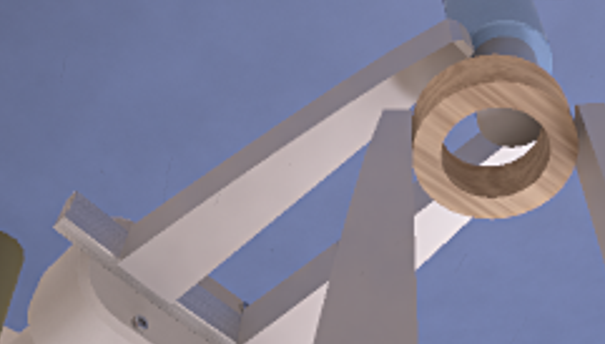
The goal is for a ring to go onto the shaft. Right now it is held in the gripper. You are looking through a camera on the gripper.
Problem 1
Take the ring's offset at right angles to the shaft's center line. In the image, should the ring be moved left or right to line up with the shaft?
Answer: Right
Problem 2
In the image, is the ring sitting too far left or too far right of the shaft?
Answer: Left
